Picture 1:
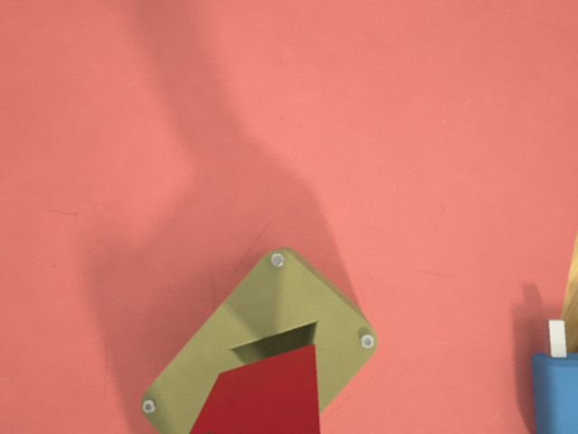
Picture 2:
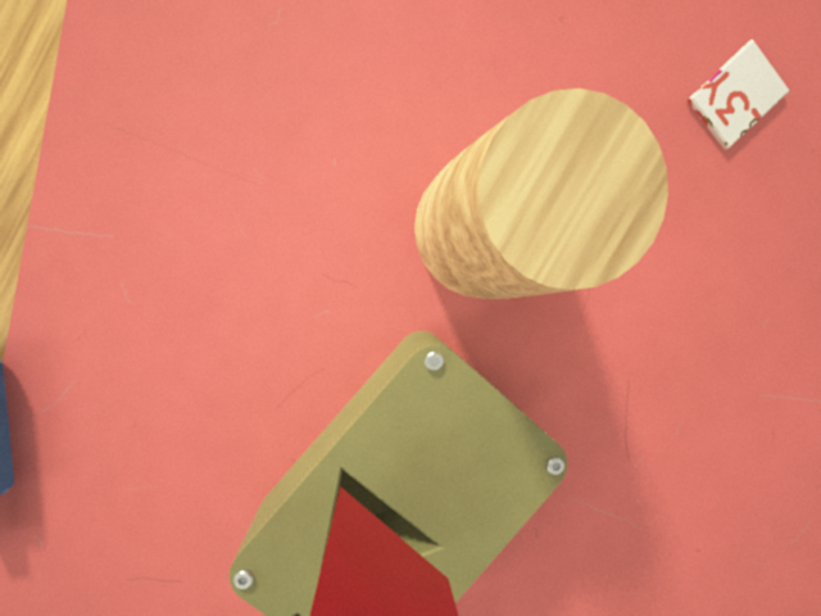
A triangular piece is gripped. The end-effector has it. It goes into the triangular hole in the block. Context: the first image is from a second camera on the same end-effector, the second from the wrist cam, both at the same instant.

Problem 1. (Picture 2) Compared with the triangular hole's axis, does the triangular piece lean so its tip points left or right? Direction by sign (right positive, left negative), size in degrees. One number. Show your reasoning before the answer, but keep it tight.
Tip at [367, 563]
10 mm back along its center line: [366, 587]
If it were straight, that would be at [367, 592]
The difference has a component of 0.9 px left
At about 4.3 px/mm, that's 0.9 / 4.3 = 0.2 mm
Its tail end leans asin(0.2 / 10) = 1° that way, so its tip points right
Answer: 1
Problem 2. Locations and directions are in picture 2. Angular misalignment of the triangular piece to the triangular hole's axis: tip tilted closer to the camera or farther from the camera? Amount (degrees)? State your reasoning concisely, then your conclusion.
If it were straight, the triangular piece would be seen about 36° from end-on
It's seen about 29° from end-on
Its tail end leans 36 - 29 = 7° closer to the camera, so its tip points farther from the camera
Answer: farther, 7 deg
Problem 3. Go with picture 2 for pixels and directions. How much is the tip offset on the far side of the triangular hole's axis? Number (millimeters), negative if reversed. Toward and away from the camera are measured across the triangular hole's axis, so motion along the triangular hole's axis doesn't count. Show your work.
Picture 2: tip at [367, 563], triangular hole at [367, 538]
Picture 1: tip at [276, 383], triangular hole at [281, 361]
Let g be the gap along the axis, d the offset away from picture 2's camera, and s the offset to the right in picture 2
s ≈ 0.1 mm
In picture 2 it looks 5.7 mm out along the axis: 0.55 g + 0.84 d = 5.7
In picture 1 it looks 7.4 mm out along the axis: 0.4 g - 0.89 d + 0.2 s = 7.4
Solving: g = 13.7 mm, d = -2.2 mm
Answer: -2.2
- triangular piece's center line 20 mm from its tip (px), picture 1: [269, 425]
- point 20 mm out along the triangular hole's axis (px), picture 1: [275, 386]
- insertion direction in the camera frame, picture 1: [0.08, 0.06, 1.00]
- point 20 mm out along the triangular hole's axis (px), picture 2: [366, 589]
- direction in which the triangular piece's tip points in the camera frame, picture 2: [-0.07, 0.04, 1.00]
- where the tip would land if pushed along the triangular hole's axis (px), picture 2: [368, 531]
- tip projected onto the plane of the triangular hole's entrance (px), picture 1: [280, 366]
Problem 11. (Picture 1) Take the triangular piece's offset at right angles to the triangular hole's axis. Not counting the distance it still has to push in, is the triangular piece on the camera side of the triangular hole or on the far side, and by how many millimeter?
On the far side, 2.1 mm.
